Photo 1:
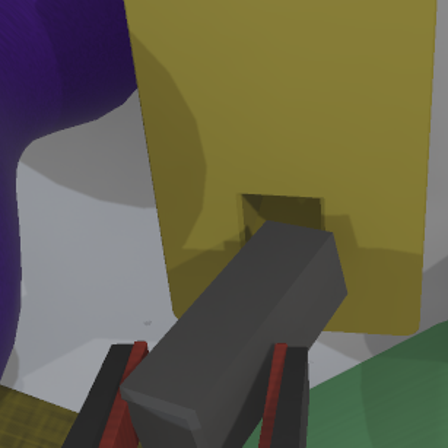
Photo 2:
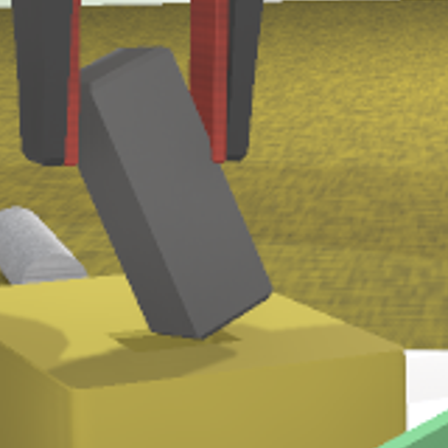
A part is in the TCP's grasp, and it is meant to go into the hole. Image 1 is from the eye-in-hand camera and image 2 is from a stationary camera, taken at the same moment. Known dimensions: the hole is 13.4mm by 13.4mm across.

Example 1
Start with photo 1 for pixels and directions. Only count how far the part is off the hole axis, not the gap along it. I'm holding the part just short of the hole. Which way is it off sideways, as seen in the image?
Right.
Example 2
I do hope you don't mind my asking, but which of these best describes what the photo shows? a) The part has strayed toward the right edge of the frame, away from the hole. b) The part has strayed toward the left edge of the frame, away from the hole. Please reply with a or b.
a
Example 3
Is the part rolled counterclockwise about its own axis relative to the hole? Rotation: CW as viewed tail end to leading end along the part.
yes
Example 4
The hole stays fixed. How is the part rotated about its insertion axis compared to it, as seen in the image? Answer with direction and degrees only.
counterclockwise 11.9 degrees
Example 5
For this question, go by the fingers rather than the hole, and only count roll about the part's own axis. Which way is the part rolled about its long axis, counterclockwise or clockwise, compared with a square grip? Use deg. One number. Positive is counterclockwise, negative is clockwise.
11.9
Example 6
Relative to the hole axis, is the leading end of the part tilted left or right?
right
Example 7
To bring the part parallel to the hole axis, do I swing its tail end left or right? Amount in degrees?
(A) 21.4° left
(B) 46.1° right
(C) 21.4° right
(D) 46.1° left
C
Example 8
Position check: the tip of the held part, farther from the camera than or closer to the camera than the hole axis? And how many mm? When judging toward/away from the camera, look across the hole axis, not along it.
1.5 mm farther
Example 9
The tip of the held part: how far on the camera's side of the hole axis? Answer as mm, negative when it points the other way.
-1.5
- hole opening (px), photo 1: [281, 228]
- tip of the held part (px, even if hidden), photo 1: [310, 253]
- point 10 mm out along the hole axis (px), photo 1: [270, 272]
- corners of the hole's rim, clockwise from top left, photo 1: [240, 196], [319, 201], [321, 259], [245, 255]
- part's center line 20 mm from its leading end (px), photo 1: [241, 340]
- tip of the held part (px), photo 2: [214, 317]
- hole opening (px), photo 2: [172, 337]
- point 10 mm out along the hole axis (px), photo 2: [169, 264]
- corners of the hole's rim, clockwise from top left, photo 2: [110, 334], [202, 323], [235, 340], [140, 351]
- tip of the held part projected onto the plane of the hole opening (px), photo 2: [215, 336]
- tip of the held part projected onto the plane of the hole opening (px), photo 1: [312, 242]
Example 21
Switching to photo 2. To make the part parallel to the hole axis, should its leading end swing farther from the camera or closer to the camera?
closer
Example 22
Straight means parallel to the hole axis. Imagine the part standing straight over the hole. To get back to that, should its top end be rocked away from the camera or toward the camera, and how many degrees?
Away from the camera, 7.4 degrees.
